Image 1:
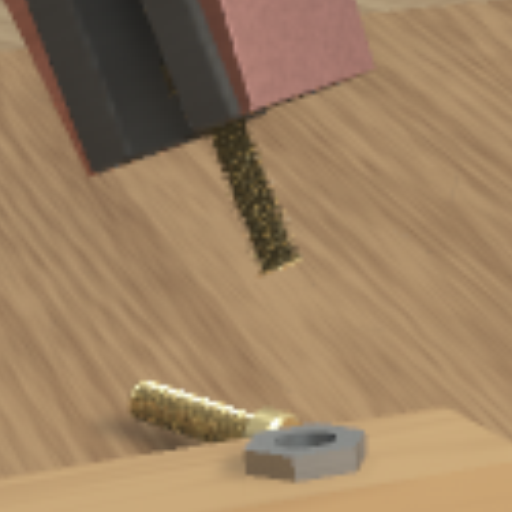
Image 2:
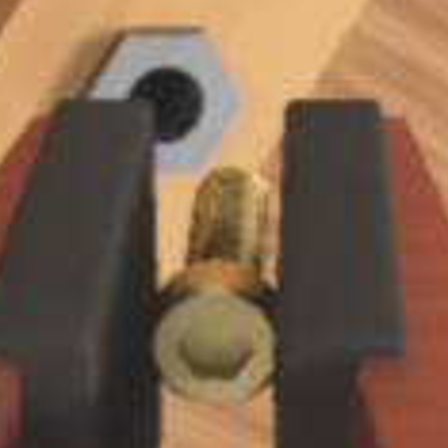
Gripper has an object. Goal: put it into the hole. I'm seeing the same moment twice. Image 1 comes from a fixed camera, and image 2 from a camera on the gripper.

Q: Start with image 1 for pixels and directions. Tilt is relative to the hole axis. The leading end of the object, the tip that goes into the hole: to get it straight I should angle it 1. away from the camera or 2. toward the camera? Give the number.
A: 1
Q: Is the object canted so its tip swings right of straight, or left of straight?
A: Right
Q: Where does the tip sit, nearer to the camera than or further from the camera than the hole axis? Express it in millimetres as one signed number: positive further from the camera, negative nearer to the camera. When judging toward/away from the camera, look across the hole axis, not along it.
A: -1.5
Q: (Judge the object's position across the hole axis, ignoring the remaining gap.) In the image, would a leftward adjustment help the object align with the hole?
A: No
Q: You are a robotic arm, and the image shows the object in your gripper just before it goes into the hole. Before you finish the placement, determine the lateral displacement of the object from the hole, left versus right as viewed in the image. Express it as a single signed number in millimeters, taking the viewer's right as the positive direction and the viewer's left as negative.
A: -1.3 mm
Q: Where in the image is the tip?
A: (281, 268)
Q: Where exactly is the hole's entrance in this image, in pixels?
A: (304, 439)
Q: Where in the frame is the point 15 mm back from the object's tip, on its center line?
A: (233, 145)
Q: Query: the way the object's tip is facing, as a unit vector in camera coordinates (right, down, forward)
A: [0.36, 0.93, 0.03]
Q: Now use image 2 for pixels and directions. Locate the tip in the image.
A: (231, 198)
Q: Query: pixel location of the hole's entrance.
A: (164, 105)
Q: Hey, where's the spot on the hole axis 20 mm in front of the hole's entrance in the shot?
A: (229, 172)
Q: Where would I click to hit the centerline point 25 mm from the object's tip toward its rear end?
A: (216, 335)
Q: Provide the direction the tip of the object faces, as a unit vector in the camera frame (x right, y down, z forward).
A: [0.00, -0.34, 0.94]
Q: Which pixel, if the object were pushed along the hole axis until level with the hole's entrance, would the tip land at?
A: (164, 126)
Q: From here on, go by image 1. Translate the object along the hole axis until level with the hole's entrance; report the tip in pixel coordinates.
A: (294, 443)
